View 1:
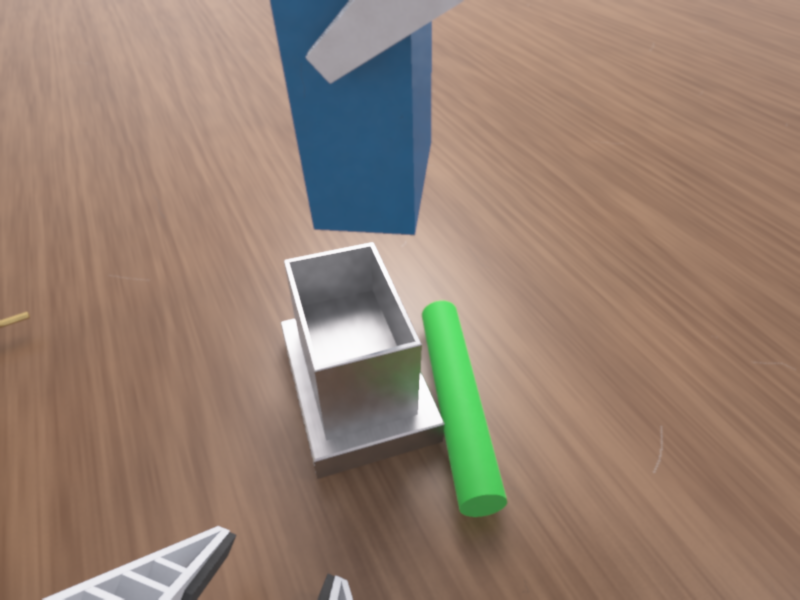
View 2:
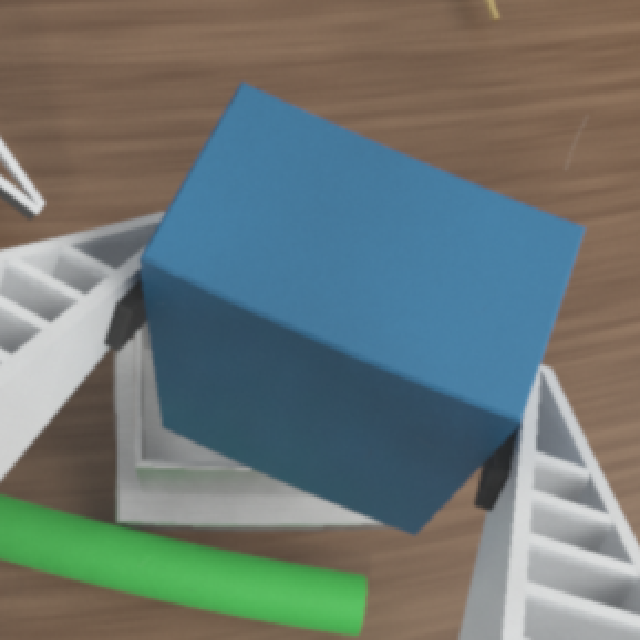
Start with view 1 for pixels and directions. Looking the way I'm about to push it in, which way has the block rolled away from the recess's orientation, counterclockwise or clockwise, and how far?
Clockwise, 26°.
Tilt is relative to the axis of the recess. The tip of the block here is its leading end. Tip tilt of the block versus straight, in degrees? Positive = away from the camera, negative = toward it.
+2°
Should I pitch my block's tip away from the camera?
No.
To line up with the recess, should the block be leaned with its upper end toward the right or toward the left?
Its upper end should be leaned toward the right.
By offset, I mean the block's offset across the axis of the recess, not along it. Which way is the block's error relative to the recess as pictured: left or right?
Right
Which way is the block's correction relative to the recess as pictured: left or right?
Left
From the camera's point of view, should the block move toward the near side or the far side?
Toward the near side.
